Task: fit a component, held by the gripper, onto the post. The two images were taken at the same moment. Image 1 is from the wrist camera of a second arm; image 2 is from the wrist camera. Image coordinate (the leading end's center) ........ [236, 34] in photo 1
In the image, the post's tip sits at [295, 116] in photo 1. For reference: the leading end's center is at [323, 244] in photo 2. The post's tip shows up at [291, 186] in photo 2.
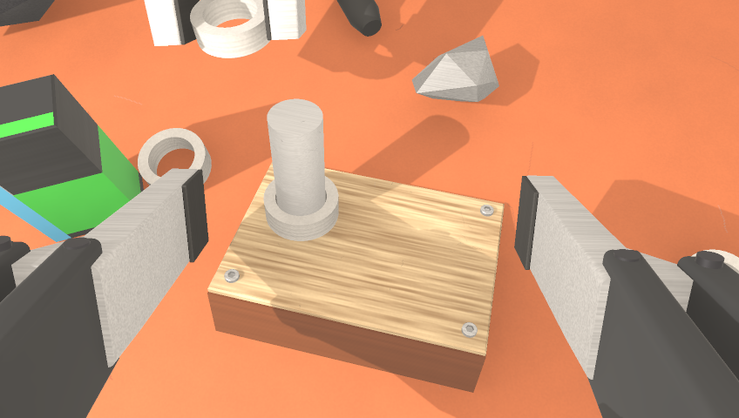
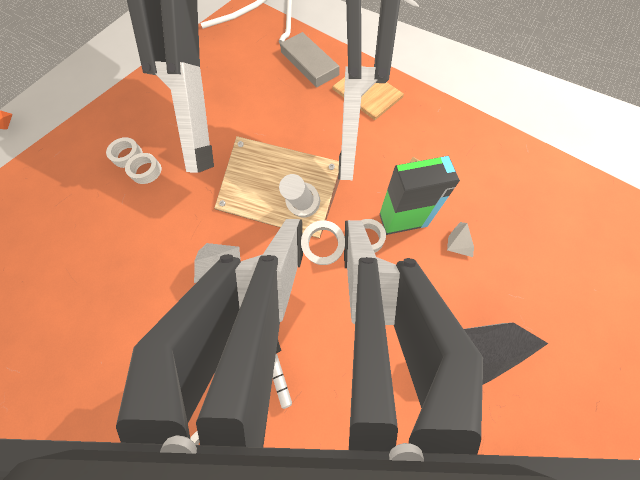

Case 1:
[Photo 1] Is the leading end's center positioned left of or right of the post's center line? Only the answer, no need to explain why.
left

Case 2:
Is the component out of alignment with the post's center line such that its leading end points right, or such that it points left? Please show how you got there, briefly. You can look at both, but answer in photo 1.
Leading end at [236, 34]
10 mm back along its center line: [228, 5]
If it were straight, that would be at [231, 4]
The difference has a component of 3.1 px left
At about 3.49 px/mm, that's 3.1 / 3.49 = 0.9 mm
Its tail end leans asin(0.9 / 10) = 5° that way, so its leading end points right
Answer: right

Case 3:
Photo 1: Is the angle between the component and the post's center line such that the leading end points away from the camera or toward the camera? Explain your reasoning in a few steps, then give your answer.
If it were straight, the component would be seen about 58° from end-on
It's seen about 56° from end-on
Its tail end leans 58 - 56 = 2° toward the camera, so its leading end points away from the camera
Answer: away

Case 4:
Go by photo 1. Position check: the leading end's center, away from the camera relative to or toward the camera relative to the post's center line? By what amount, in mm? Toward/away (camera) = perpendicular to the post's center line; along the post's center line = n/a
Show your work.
Photo 1: leading end at [236, 34], post at [295, 116]
Photo 2: leading end at [323, 244], post at [291, 186]
Let g be the gap along the axis, d the offset away from photo 1's camera, and s the offset to the right in photo 1
s ≈ -13.9 mm
In photo 1 it looks 25.7 mm out along the axis: 0.77 g + 0.64 d + 0.04 s = 25.7
In photo 2 it looks -35.0 mm out along the axis: 0.33 g - 0.81 d + 0.49 s = -35.0
Solving: g = 3.9 mm, d = 36.4 mm
Answer: 36.4 mm away

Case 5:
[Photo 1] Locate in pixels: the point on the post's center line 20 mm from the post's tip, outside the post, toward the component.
[290, 54]

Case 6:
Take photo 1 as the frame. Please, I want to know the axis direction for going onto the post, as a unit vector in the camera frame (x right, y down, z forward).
[-0.04, 0.66, 0.75]

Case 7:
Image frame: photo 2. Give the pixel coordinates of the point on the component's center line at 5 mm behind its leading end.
[323, 242]

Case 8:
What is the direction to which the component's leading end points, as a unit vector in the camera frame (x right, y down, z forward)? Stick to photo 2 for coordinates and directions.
[0.02, 0.15, 0.99]

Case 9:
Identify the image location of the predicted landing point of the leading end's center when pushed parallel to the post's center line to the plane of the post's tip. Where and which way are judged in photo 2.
[324, 244]

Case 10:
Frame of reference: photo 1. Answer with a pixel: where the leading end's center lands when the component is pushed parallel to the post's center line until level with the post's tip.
[237, 45]
